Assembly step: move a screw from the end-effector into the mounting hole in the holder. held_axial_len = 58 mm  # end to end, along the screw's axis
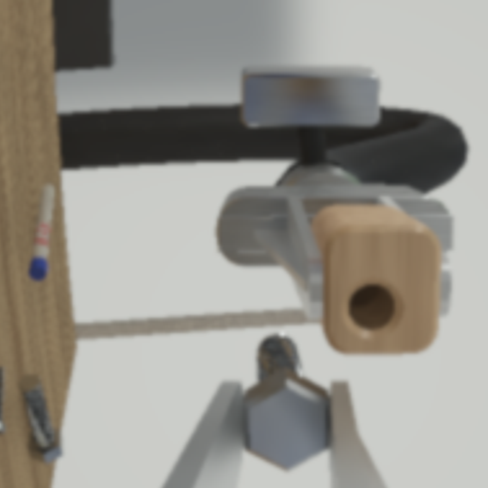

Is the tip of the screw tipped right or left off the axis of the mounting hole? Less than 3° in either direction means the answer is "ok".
ok

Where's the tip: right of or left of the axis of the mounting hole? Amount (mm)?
left, 29.4 mm

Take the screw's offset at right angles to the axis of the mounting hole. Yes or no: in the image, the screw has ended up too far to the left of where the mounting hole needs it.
Yes

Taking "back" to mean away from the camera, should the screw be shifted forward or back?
forward

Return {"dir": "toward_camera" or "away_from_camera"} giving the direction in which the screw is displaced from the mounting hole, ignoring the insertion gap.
{"dir": "away_from_camera"}
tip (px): (277, 353)
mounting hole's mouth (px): (372, 308)
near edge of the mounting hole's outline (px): (365, 286)
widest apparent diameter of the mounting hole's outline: 48 px
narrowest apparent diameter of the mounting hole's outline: 46 px
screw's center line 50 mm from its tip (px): (285, 415)
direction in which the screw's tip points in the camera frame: [-0.06, -0.28, 0.96]

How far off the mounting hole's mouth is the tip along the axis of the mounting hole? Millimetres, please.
Hard to tell at this size: roughly 0 to 4 mm. A closer look would help.
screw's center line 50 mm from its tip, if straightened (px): (284, 414)
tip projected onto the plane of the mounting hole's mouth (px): (277, 352)
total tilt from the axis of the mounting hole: 1°
